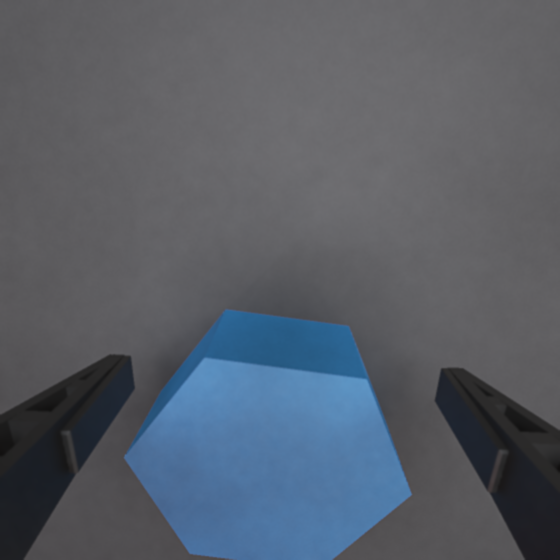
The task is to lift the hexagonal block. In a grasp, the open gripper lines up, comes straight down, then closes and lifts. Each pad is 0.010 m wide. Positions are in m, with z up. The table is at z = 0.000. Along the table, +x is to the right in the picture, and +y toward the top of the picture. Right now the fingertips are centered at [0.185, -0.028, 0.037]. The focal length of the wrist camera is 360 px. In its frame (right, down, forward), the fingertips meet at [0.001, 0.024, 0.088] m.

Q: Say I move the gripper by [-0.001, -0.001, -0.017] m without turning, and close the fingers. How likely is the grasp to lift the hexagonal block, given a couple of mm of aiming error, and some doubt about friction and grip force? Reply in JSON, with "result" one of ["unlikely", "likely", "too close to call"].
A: {"result": "too close to call"}

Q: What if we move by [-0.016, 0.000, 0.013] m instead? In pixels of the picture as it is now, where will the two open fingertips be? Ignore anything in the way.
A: [33, 405] and [382, 419]
